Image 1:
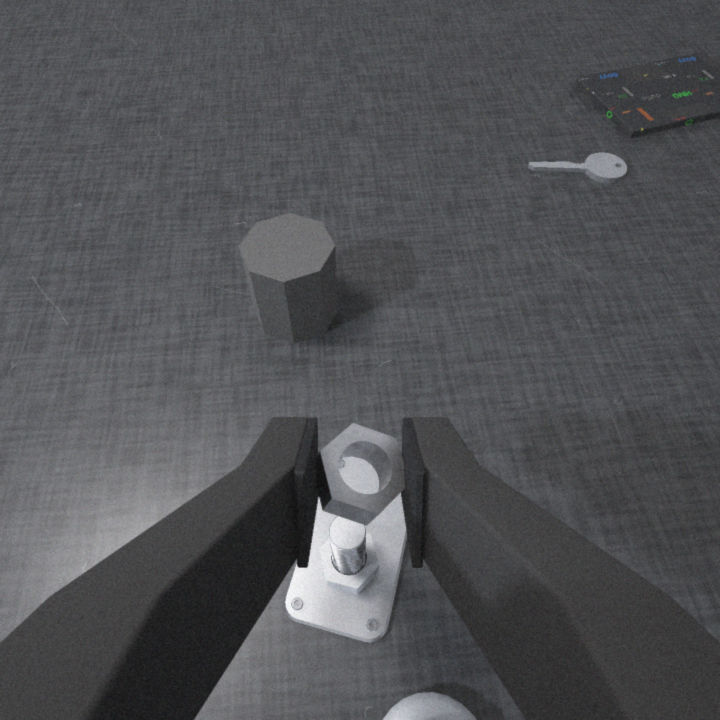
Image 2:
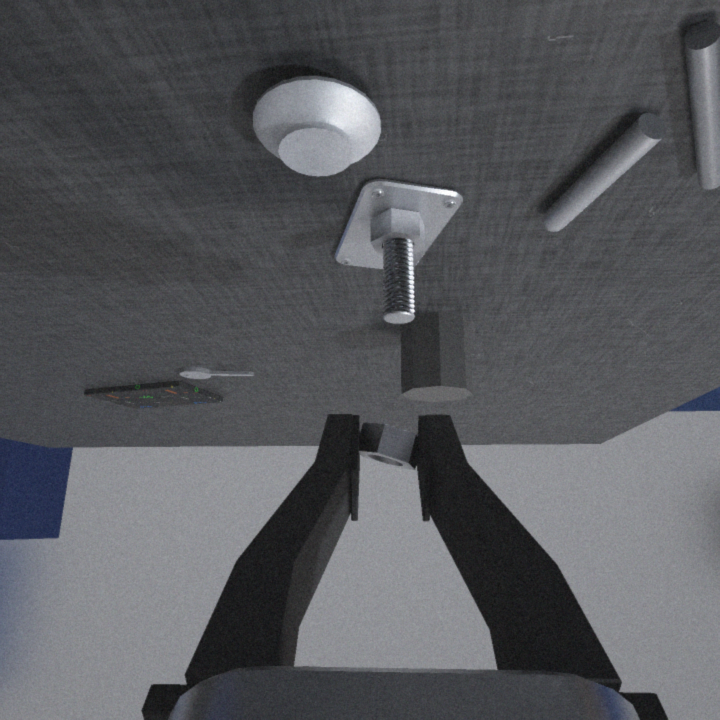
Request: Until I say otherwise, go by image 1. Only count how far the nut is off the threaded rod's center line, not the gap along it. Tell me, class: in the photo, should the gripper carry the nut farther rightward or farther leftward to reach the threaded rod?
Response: It should carry it farther leftward.
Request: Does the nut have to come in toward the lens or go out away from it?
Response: out
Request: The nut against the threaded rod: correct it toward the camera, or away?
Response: away
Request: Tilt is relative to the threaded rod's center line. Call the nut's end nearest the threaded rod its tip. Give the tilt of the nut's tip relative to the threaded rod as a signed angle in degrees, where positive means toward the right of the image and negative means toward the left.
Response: -15°
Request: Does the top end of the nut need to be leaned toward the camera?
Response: No
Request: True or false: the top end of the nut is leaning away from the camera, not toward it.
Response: False
